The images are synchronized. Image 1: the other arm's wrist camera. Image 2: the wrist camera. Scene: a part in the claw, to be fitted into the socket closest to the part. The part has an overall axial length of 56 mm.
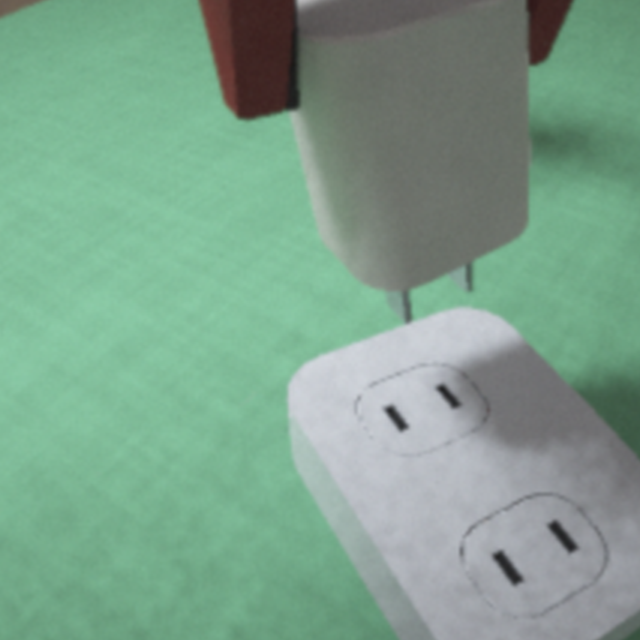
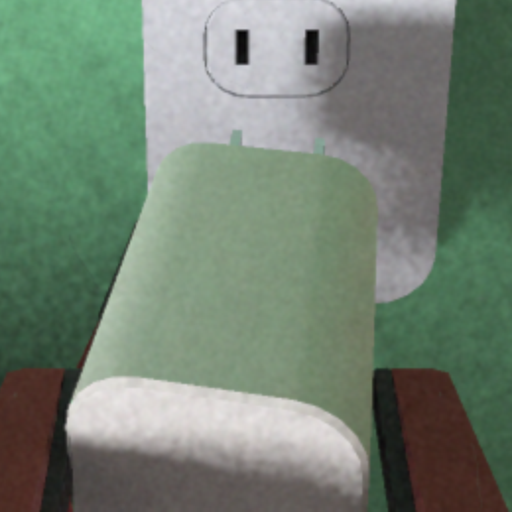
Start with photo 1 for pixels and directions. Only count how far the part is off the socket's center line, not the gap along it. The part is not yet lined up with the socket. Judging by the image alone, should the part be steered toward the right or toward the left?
Toward the right

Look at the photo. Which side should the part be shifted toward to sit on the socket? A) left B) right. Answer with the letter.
B

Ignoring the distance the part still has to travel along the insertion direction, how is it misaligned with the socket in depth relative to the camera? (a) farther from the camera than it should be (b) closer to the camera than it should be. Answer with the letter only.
b

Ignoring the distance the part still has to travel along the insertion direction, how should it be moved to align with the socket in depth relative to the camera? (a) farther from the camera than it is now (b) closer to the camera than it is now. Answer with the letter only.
a

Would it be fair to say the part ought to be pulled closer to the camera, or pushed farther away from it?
pushed

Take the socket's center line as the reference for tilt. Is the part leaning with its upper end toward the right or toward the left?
Its upper end is leaning toward the left.

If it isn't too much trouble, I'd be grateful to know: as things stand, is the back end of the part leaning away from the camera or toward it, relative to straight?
Toward

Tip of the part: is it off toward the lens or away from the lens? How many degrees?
Away from the lens, 5°
